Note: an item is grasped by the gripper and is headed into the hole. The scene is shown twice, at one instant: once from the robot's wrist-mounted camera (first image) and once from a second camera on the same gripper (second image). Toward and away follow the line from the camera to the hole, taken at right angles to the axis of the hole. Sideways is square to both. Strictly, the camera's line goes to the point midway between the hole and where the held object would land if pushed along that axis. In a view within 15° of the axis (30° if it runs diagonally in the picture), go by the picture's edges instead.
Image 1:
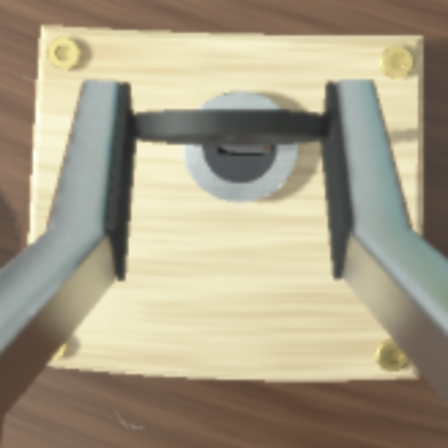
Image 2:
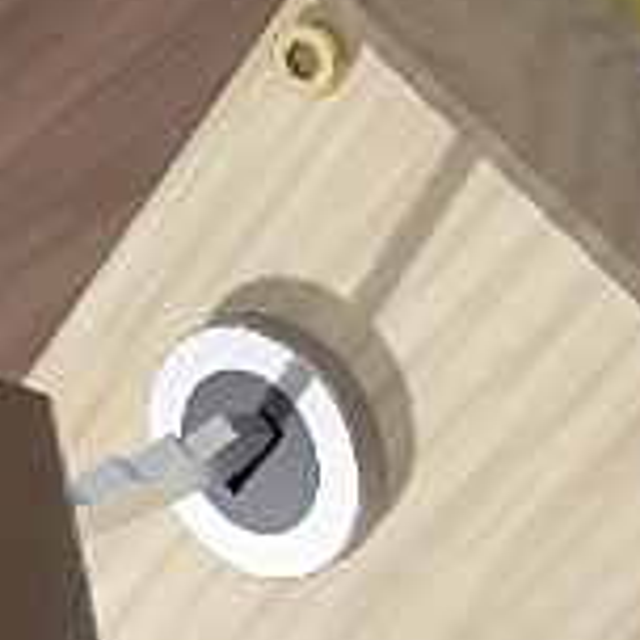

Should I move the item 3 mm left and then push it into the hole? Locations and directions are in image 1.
Not yet. Tilt the item's back end 4 deg right and 4 deg down in the image, pivoting on its tip. Then make that move, and guide it straight in.
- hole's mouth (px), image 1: (240, 147)
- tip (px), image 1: (253, 146)
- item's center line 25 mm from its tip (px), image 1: (241, 138)
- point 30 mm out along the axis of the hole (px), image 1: (235, 150)
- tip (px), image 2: (259, 431)
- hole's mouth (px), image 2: (248, 451)
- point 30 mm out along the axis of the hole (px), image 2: (14, 567)
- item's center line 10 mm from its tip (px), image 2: (179, 464)
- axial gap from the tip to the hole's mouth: 0 mm
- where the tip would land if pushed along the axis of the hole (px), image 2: (262, 430)
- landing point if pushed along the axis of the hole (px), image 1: (253, 146)

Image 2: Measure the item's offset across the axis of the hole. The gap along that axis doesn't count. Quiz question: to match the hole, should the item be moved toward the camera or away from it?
Away from it
